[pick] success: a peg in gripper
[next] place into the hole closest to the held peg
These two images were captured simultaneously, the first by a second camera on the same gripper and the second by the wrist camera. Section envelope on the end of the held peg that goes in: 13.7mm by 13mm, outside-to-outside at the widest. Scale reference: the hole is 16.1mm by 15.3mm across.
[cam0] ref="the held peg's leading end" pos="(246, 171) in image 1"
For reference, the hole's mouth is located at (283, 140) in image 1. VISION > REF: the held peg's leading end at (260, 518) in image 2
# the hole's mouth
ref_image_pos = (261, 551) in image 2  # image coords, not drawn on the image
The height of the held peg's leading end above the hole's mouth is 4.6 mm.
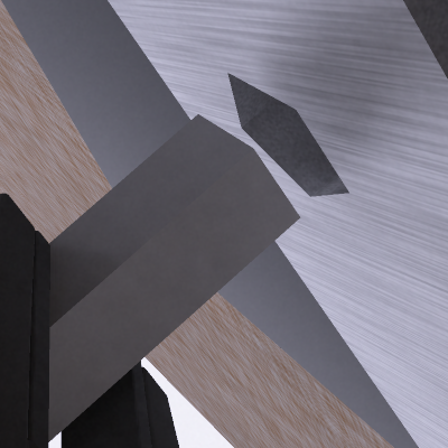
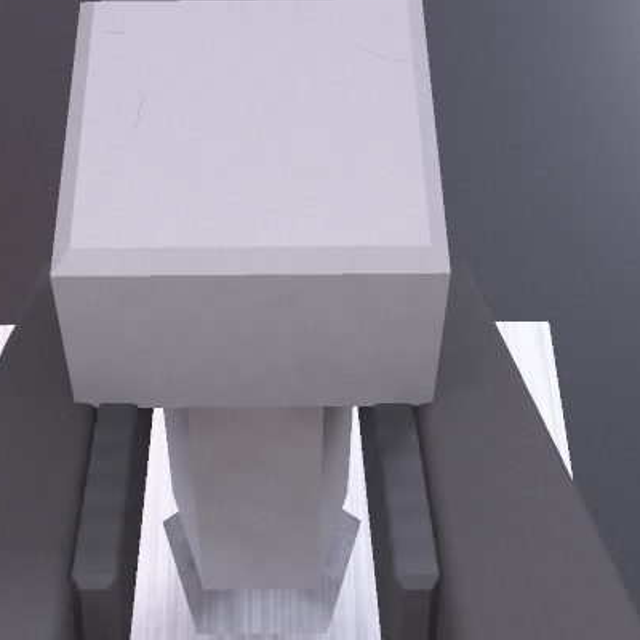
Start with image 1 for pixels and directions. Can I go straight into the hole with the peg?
Yes. It's lined up and straight, so slide it straight in.
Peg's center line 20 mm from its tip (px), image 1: (89, 310)
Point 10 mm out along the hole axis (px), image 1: (206, 208)
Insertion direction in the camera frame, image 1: [0.75, -0.65, 0.10]
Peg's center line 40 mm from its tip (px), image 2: (252, 185)
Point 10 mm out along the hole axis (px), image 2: (260, 489)
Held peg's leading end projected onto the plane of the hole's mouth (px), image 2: (260, 546)
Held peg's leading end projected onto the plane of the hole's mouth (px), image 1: (281, 140)

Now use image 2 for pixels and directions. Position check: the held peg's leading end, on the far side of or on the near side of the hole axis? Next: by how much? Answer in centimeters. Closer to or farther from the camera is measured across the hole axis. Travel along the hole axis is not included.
Far side, 0.04 cm

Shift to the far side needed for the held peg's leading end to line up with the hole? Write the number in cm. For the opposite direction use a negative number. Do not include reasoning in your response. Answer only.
-0.04
